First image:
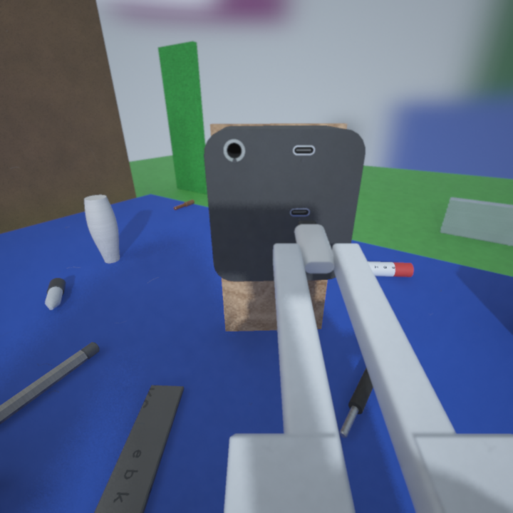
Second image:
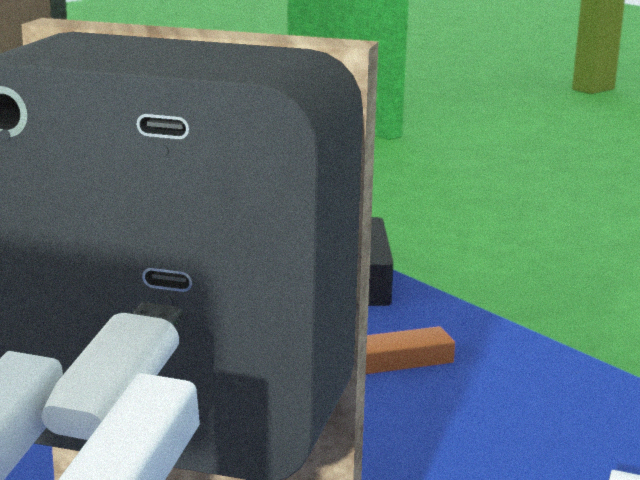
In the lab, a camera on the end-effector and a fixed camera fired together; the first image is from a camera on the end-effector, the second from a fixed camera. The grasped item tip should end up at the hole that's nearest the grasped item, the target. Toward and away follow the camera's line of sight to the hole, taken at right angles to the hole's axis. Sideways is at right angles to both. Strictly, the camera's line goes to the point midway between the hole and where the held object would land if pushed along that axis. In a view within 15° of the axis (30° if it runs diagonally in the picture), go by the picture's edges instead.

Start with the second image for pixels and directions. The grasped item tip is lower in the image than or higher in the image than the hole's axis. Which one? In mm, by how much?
lower, 3 mm
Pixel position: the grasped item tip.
(161, 309)
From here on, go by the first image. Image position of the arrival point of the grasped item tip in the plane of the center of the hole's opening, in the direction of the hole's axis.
(304, 216)
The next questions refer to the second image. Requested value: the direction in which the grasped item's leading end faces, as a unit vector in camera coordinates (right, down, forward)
[0.29, -0.47, 0.83]
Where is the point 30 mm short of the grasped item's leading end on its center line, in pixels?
(82, 411)
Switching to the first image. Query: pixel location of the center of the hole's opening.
(299, 212)
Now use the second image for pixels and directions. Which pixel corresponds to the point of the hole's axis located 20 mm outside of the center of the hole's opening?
(120, 323)
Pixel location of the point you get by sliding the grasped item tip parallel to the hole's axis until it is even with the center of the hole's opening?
(178, 292)
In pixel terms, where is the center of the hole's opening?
(167, 279)
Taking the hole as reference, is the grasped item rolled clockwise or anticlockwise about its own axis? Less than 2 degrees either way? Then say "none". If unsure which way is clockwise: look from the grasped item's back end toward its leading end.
none
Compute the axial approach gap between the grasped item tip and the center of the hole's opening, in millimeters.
8 mm
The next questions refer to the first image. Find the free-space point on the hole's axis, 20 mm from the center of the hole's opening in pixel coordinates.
(307, 227)
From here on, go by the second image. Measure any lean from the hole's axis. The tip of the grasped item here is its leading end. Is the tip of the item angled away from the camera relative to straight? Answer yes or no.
no
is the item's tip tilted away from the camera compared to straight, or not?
no
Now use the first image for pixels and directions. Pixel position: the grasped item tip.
(306, 222)
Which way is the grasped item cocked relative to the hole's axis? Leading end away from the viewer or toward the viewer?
toward
